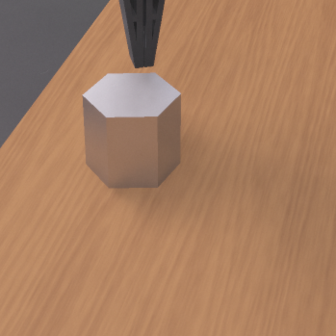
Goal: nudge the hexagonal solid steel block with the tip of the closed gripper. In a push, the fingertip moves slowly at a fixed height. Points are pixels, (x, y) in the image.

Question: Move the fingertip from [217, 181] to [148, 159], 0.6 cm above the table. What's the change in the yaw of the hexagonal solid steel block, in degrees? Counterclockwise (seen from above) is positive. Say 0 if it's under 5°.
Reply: 0
